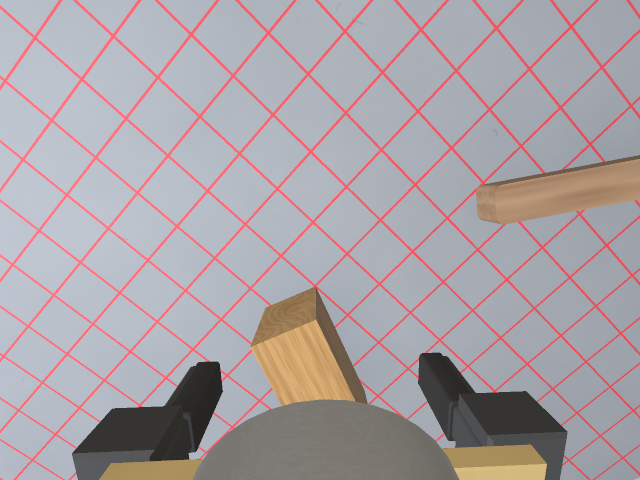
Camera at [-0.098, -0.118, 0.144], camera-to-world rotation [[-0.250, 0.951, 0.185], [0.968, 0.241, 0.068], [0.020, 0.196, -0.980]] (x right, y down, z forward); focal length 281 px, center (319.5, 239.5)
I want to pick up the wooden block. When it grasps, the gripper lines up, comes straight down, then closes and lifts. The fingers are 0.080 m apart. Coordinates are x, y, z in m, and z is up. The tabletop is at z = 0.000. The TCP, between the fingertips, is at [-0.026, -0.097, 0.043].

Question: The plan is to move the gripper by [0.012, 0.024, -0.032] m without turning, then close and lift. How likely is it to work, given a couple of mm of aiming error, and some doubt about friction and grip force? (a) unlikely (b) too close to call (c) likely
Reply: b

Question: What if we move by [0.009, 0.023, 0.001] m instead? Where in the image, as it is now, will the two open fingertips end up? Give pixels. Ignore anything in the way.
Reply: [272, 409] and [464, 401]

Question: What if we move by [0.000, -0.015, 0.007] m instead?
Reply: [175, 382] and [388, 373]

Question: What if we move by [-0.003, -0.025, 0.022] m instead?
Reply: [123, 398] and [372, 388]

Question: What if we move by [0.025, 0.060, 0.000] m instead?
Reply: [347, 454] and [528, 446]

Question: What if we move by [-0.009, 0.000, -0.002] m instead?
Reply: [227, 353] and [423, 346]

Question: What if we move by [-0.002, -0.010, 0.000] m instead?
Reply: [198, 366] and [397, 358]
